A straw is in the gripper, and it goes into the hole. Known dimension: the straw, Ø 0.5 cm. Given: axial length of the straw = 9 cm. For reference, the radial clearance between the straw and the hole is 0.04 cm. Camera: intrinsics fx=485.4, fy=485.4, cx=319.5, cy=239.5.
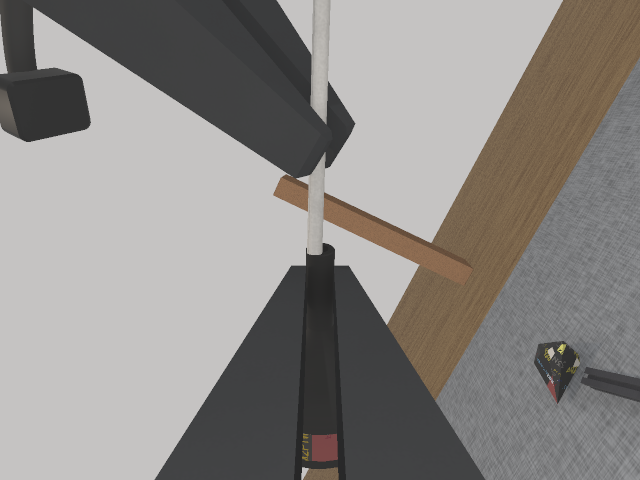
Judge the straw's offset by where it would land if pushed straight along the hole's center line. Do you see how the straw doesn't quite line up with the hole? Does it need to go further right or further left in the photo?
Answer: It needs to go further right.
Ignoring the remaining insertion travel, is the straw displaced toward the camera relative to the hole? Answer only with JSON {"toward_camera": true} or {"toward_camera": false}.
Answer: {"toward_camera": true}
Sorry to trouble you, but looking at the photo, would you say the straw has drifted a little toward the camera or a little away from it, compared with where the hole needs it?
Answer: toward
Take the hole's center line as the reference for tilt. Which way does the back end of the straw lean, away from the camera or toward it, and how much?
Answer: Away from the camera, 11 degrees.
